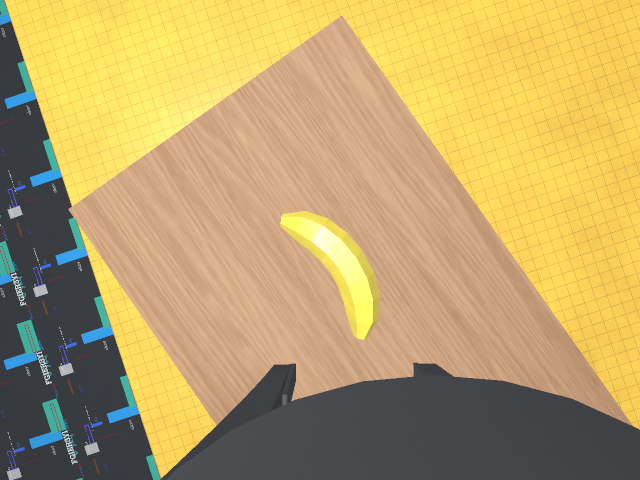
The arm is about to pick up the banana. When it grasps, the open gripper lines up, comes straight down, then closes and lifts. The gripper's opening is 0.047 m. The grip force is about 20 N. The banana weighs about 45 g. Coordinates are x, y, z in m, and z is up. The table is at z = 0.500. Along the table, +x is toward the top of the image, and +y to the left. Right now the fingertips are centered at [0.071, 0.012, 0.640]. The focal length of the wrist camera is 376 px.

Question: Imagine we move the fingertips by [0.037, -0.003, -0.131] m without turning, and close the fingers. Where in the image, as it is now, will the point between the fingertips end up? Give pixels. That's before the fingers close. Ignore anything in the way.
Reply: [346, 262]

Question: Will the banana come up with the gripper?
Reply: Yes.

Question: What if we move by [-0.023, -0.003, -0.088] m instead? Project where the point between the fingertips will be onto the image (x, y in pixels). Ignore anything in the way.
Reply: [349, 360]

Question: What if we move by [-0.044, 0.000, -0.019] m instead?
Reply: [351, 454]
